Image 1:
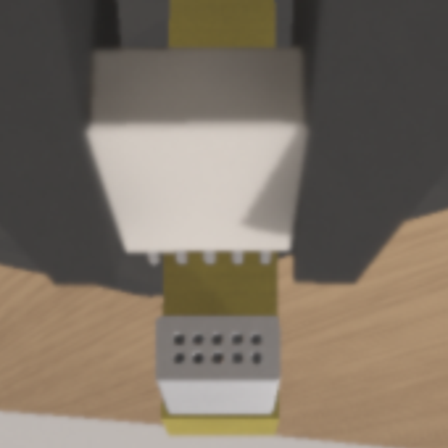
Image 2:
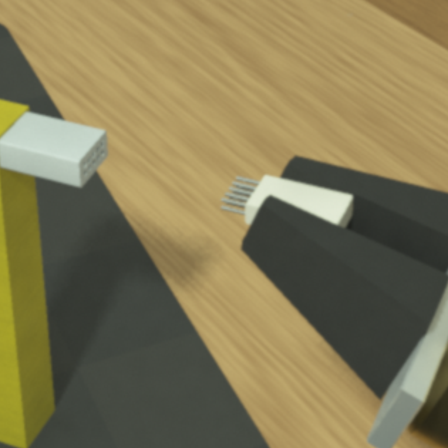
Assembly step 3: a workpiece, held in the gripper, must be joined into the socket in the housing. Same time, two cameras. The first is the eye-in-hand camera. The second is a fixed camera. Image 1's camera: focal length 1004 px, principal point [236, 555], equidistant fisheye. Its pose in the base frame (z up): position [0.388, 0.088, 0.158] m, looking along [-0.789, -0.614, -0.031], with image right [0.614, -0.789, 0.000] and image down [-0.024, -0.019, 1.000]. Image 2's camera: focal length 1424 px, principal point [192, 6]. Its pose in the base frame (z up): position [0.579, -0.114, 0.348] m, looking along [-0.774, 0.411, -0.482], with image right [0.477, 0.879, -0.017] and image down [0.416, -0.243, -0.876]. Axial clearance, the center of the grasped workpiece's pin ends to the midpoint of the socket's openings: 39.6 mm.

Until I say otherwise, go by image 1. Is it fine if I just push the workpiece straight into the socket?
Yes. It's lined up and straight, so slide it straight in.
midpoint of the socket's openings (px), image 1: [217, 348]
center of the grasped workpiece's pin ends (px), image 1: [209, 245]
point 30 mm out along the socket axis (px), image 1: [213, 279]
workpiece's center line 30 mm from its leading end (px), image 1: [198, 95]
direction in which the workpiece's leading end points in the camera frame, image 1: [0.00, 0.03, 1.00]
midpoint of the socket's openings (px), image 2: [93, 158]
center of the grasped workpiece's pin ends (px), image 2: [229, 192]
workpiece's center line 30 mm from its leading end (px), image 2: [339, 219]
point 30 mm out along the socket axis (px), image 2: [195, 183]
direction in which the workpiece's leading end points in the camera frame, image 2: [-0.92, -0.18, 0.36]
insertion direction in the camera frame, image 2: [-0.92, -0.18, 0.36]
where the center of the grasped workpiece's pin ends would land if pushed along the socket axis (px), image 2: [94, 159]
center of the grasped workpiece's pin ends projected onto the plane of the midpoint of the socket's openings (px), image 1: [217, 346]
